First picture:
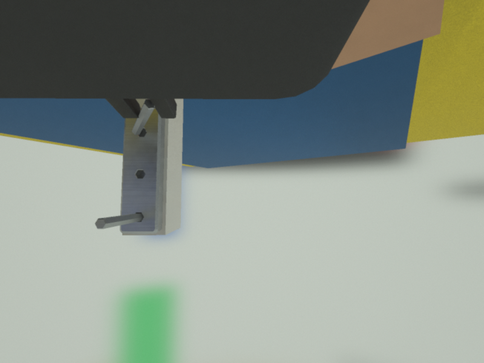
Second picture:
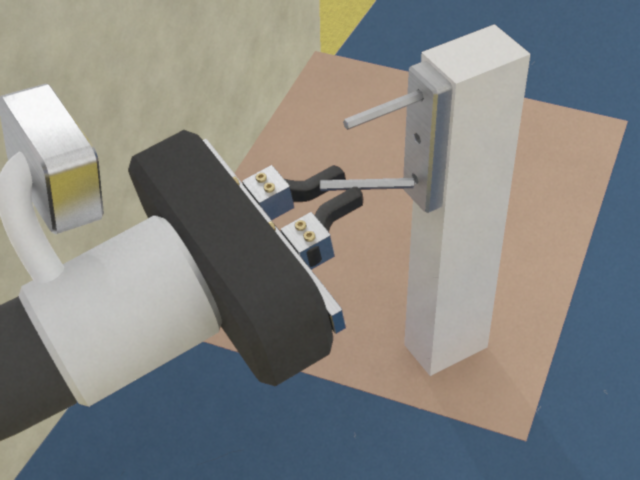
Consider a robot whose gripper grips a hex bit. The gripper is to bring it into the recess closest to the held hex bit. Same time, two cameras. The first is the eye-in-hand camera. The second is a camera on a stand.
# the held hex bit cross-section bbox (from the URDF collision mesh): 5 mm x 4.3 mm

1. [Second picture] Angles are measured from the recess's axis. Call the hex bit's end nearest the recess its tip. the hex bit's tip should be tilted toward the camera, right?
no
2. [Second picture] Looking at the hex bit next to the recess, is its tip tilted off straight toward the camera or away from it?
Its tip is tilted off toward the camera.
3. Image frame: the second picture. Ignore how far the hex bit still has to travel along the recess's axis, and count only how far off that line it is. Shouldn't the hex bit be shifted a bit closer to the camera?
No
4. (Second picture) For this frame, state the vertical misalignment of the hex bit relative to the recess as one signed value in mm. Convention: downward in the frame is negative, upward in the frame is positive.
-2 mm
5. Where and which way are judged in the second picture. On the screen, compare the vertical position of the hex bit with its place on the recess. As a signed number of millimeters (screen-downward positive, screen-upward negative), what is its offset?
+2 mm
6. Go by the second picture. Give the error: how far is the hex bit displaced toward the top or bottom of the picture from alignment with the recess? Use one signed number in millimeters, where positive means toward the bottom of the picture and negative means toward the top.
+2 mm
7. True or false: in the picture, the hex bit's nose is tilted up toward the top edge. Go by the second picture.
False
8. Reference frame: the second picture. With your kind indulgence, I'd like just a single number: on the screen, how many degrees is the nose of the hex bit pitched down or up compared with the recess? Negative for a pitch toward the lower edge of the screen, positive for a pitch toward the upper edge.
-21°
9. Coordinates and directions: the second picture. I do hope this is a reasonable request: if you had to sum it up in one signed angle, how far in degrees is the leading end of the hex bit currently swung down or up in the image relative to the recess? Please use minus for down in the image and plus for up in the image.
-21°
